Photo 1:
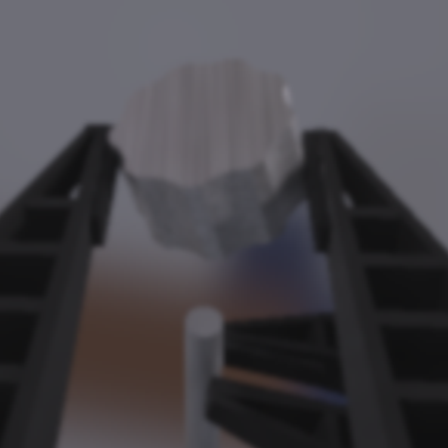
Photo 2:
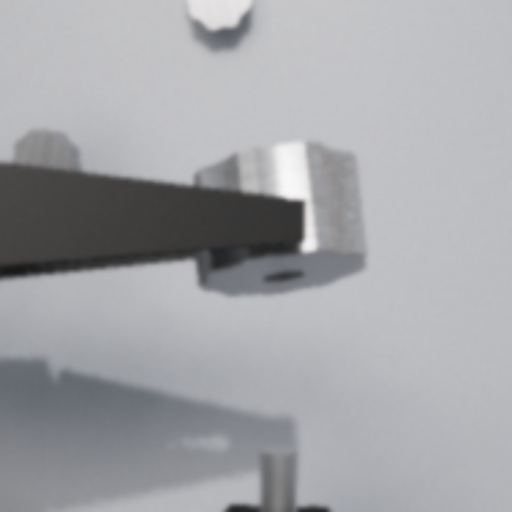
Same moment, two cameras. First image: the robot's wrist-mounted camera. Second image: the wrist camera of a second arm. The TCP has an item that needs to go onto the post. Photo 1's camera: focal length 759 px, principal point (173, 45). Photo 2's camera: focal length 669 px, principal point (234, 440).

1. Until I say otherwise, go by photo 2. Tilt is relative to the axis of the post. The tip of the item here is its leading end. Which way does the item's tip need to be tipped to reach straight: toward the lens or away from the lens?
Away from the lens, by 13°.
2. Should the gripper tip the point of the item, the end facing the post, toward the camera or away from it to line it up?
Away from it
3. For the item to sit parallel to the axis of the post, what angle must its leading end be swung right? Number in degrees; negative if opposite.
-8
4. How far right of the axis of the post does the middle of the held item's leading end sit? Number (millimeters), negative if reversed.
0.0
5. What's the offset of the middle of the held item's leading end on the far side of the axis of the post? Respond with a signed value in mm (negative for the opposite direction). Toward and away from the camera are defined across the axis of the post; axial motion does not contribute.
-2.7
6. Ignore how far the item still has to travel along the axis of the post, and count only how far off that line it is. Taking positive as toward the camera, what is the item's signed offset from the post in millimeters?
+2.7 mm
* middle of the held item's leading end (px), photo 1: (222, 189)
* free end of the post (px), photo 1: (204, 321)
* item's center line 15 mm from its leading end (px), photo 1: (203, 126)
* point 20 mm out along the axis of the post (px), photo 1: (205, 243)
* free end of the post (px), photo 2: (279, 449)
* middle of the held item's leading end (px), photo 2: (283, 276)
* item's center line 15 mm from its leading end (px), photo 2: (273, 192)
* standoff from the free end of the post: 32.6 mm
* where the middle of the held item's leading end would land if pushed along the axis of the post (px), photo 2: (279, 453)
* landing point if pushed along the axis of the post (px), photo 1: (218, 321)
